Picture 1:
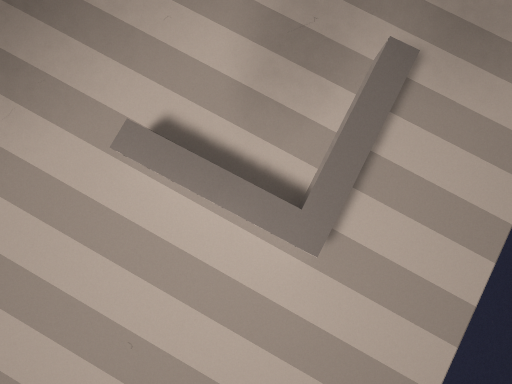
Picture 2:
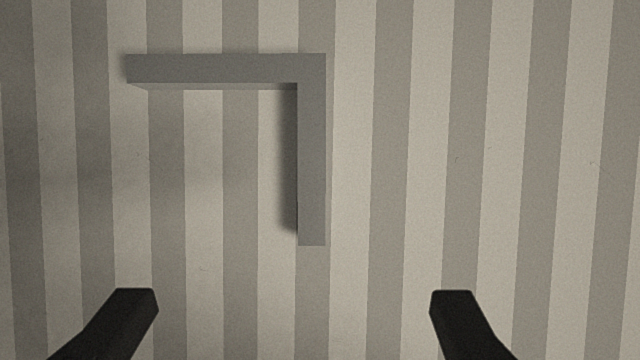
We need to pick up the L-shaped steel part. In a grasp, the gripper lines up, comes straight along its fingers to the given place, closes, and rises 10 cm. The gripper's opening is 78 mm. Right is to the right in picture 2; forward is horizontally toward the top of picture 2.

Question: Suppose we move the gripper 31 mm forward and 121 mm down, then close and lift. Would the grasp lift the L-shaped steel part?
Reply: No.

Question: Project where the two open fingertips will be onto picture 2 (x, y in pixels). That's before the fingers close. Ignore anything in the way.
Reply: (251, 171) and (373, 171)

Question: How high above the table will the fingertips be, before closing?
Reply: 30 mm

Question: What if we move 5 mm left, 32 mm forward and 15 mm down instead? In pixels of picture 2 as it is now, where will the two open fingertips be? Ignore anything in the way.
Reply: (160, 183) and (401, 183)

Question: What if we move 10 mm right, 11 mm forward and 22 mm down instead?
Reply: (215, 241) and (439, 242)

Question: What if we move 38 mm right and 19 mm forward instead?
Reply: (289, 234) and (569, 235)
